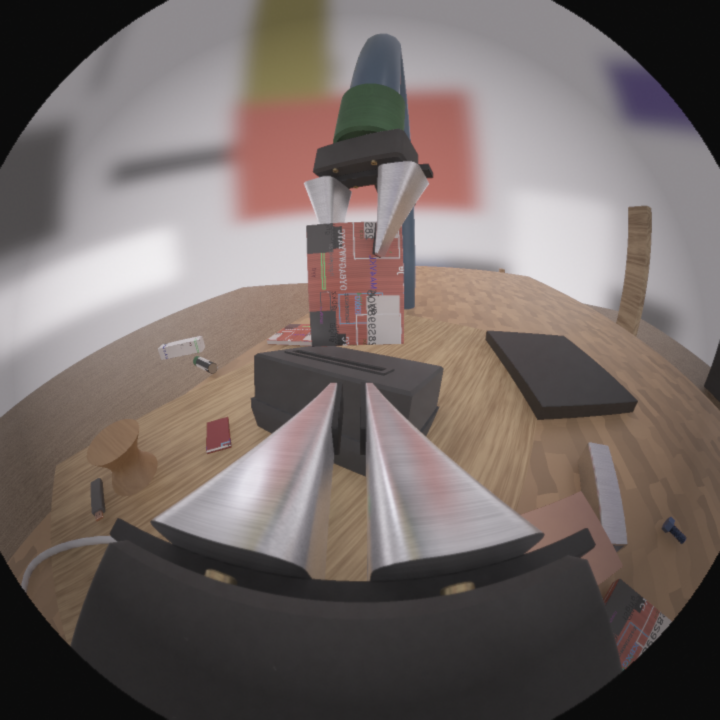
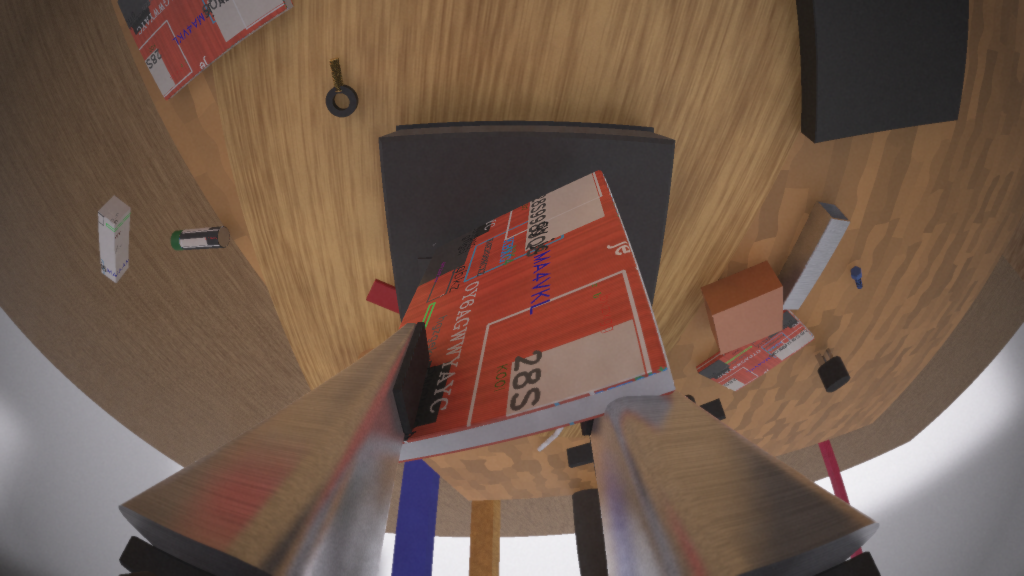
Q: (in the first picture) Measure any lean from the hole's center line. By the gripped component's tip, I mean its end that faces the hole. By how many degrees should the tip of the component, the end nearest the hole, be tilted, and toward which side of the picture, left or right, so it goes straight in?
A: 8° to the left

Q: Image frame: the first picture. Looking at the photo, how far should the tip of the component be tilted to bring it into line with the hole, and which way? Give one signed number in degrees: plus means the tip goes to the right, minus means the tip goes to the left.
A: -8°

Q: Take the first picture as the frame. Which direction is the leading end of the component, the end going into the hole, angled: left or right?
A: right

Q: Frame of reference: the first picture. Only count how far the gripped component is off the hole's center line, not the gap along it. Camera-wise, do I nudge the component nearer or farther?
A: nearer

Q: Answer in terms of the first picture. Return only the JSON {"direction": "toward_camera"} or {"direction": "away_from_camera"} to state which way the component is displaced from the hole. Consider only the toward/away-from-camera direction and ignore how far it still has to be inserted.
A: {"direction": "away_from_camera"}

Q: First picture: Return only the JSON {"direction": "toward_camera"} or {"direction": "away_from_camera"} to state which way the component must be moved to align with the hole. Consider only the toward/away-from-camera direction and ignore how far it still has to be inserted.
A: {"direction": "toward_camera"}

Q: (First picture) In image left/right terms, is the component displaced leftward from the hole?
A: No

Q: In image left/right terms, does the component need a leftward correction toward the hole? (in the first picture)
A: Yes

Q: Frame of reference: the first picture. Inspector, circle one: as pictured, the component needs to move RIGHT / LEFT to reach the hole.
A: Left

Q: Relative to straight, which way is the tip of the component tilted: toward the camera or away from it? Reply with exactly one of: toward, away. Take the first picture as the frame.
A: away

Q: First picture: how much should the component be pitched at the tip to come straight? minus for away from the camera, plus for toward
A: +4°

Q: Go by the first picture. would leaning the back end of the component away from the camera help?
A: yes
